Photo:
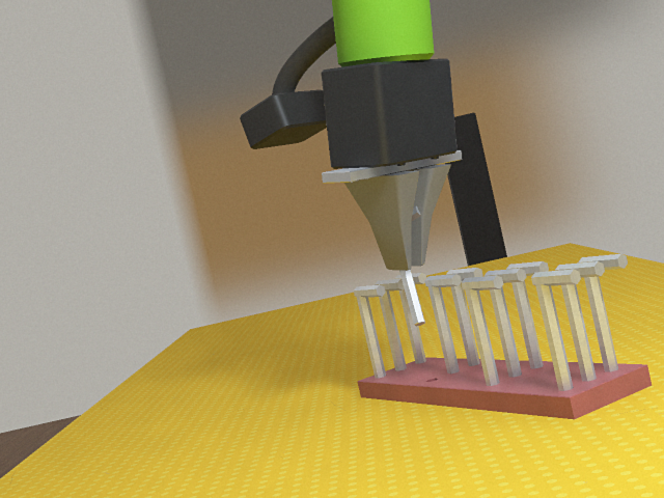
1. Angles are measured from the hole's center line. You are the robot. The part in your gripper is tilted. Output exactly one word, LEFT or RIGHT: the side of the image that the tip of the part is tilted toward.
RIGHT
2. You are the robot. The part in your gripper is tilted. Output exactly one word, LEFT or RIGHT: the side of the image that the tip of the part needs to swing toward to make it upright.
LEFT
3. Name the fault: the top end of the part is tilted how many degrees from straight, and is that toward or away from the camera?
23 degrees away from the camera
